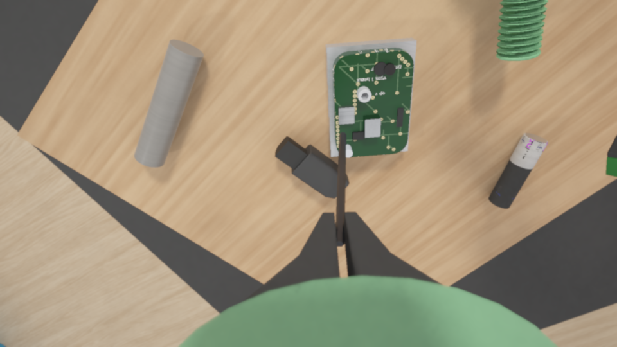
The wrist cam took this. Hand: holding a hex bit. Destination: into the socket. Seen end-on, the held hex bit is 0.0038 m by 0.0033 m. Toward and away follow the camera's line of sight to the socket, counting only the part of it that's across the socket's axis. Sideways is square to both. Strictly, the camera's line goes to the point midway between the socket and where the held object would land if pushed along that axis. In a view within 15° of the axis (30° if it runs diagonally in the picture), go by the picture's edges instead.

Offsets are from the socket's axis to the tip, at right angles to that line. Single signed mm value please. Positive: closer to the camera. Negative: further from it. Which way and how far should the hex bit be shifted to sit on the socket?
13
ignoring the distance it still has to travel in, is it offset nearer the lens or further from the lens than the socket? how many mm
further from the lens, 13 mm
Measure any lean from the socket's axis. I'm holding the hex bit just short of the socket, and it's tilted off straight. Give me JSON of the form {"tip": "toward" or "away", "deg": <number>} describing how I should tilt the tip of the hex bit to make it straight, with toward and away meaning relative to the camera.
{"tip": "away", "deg": 8}
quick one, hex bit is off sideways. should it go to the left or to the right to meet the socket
to the right
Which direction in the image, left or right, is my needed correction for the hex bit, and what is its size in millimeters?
Right, 18 mm
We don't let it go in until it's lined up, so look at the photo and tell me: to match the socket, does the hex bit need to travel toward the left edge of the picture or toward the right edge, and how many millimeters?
Toward the right edge, 18 mm
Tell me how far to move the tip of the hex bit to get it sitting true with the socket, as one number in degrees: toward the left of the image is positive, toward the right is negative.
11°
